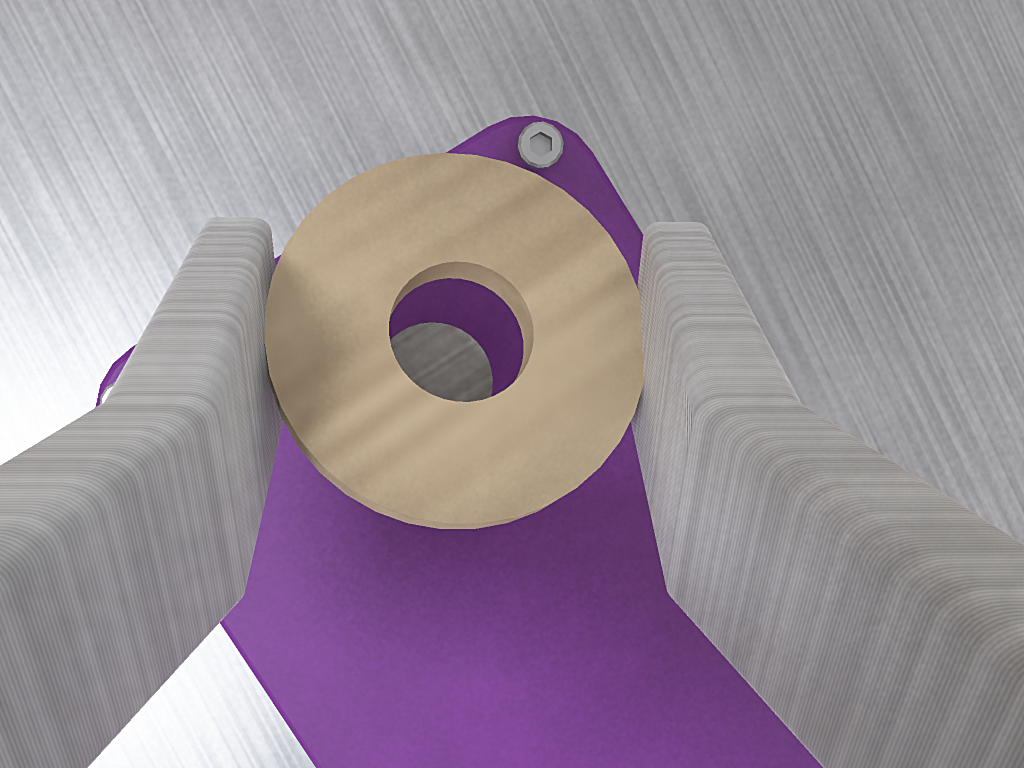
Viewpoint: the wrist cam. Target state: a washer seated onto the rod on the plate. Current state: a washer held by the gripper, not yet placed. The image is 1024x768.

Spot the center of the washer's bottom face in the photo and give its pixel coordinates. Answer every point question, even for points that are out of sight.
[455, 344]
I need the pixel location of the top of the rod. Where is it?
[432, 382]
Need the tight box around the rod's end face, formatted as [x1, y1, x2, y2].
[372, 322, 492, 442]
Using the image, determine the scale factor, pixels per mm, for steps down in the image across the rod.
9.8
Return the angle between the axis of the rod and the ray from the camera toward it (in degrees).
2°
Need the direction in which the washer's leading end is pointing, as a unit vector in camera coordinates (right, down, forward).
[-0.19, 0.24, 0.95]
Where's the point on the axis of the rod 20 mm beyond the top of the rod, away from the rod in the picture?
[435, 389]
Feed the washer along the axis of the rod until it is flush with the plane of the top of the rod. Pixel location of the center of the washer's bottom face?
[452, 344]
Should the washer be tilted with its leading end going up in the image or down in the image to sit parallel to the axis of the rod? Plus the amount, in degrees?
up, 16°
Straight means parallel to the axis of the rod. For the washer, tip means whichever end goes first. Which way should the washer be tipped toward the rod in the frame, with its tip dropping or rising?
rising
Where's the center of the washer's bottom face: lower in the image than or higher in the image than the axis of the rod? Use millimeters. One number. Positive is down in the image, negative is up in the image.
-3.8
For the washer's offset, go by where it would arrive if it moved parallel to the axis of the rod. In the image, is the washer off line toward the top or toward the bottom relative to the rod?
Toward the top
